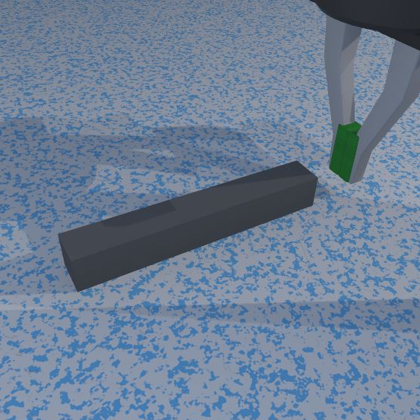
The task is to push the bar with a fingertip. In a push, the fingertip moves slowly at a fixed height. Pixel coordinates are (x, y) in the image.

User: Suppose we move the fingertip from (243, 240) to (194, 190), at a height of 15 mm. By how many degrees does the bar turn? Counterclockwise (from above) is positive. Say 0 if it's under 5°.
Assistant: 30
